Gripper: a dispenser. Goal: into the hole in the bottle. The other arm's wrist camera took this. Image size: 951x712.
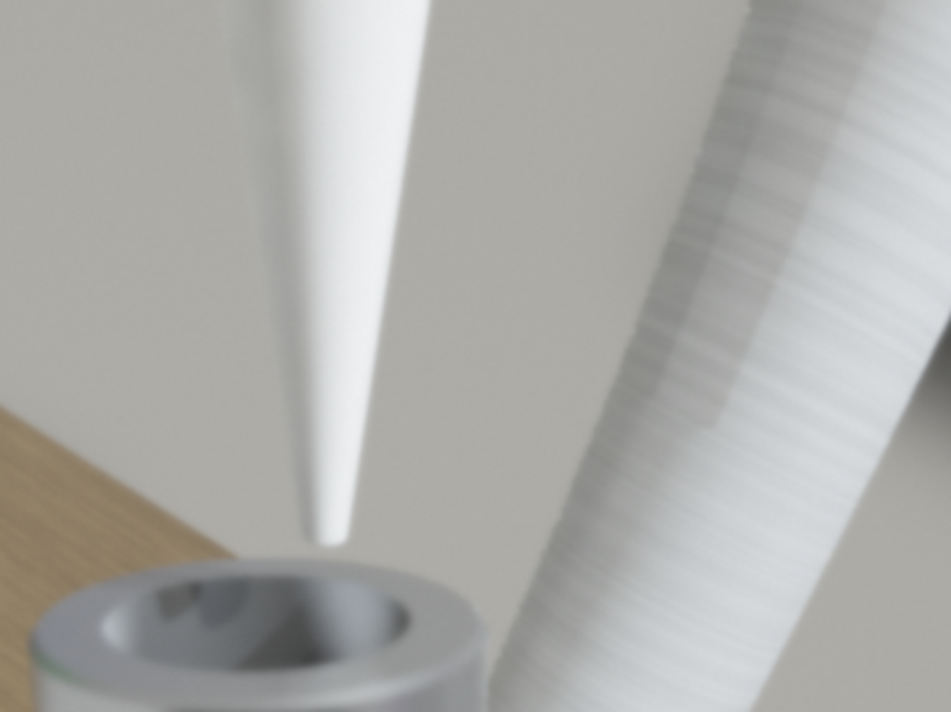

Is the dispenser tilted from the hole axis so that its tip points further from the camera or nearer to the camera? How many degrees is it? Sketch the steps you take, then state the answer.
If it were straight, the dispenser would be seen about 74° from end-on
It's seen about 69° from end-on
Its tail end leans 74 - 69 = 5° nearer to the camera, so its tip points further from the camera
Answer: 5 degrees further
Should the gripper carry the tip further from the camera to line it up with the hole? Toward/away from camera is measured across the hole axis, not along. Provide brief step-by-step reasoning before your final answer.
Tip at [323, 536], hole at [257, 620]
Gap along the axis ≈ 3.1 mm
Pushed straight in, it lands at [324, 603]
Its miss has a component of 14.6 px further from the camera
Scale that way ≈ 7.04 px/mm
Offset = 14.6 / 7.04 = 2.1 mm
Answer: no
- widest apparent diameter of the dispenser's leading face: 44 px
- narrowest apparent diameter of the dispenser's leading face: 16 px
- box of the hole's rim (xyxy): [103, 575, 410, 672]
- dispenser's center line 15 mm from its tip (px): [323, 176]
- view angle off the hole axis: 72 degrees
